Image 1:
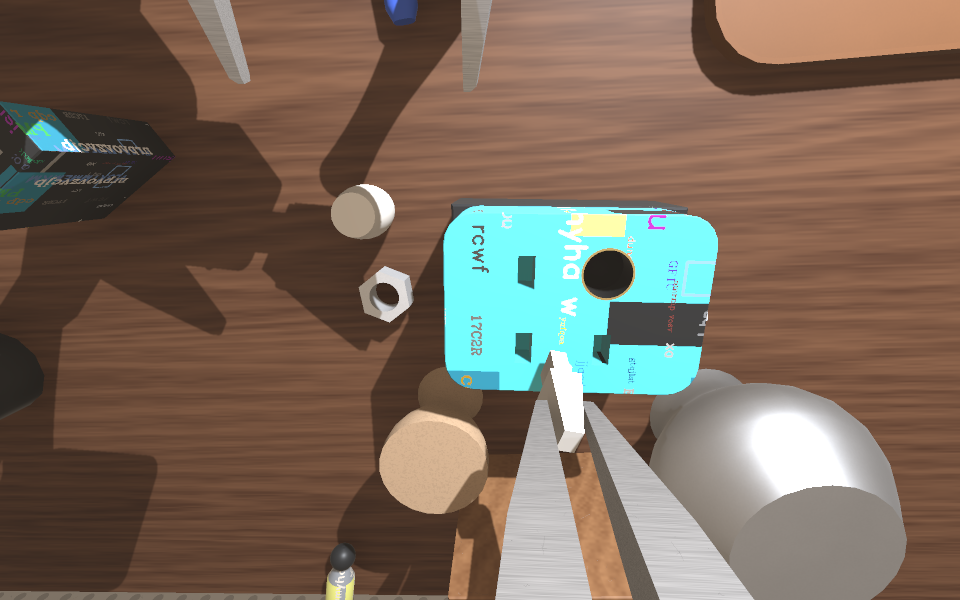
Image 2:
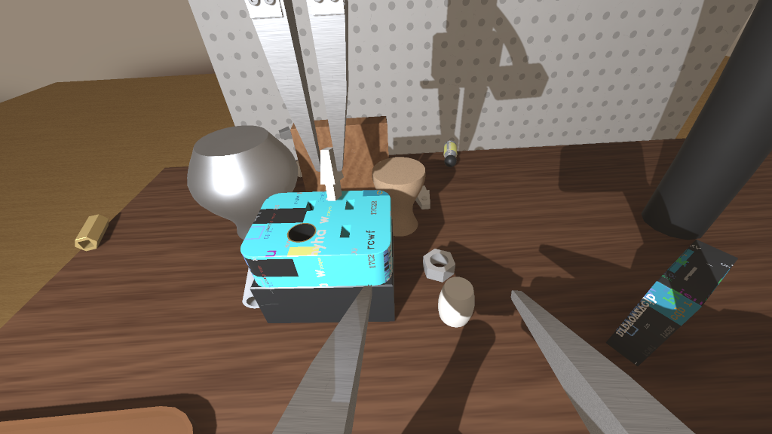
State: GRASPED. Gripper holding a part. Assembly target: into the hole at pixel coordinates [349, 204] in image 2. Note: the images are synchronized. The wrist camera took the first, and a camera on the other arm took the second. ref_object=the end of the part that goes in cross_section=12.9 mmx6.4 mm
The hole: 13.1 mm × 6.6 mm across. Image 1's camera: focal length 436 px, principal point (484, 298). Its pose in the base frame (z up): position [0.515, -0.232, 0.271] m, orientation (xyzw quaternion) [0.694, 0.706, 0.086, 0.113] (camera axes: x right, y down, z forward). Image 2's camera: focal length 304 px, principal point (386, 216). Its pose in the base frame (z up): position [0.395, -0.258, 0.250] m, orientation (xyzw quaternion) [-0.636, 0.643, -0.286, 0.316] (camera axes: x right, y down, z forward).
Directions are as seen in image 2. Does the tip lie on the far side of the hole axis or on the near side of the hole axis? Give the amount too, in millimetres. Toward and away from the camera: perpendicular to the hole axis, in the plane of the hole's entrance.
far side, 7.0 mm

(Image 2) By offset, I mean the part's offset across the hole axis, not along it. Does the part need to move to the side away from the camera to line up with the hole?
No

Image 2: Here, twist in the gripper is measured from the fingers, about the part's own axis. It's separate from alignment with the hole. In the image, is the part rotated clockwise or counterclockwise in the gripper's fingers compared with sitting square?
clockwise

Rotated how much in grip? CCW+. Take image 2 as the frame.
-13.5°

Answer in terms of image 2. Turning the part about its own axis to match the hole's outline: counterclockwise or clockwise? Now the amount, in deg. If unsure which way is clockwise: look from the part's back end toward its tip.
counterclockwise, 13.1 degrees

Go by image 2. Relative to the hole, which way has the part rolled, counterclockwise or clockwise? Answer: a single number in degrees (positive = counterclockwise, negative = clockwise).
-13.1

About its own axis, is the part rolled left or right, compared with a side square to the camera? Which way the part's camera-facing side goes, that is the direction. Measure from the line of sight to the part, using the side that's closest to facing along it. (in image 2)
left

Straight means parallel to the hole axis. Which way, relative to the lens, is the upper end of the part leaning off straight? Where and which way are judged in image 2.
Away from the lens

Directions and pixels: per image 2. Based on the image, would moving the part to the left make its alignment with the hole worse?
Yes

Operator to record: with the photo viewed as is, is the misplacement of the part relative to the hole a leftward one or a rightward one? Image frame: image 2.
Leftward
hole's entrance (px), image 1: (523, 348)
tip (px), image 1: (552, 363)
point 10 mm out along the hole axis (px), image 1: (524, 358)
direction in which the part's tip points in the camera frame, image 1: [-0.01, -0.53, 0.85]
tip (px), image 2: (335, 198)
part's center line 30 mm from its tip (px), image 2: (329, 160)
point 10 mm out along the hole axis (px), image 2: (348, 194)
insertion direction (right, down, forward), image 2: [0.04, 0.77, 0.64]
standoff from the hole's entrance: 3.3 mm
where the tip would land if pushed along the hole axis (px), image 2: (335, 201)
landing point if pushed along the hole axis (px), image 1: (551, 359)
